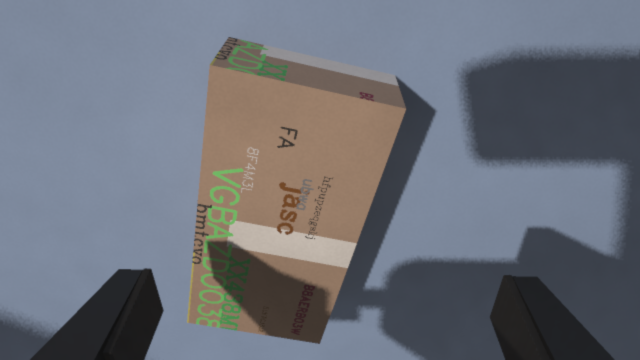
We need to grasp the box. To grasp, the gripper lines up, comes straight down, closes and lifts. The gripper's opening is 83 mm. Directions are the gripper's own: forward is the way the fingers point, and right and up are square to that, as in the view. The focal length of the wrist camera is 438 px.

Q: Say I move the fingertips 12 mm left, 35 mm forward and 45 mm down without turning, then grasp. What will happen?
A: It's held firmly, and lifts cleanly.
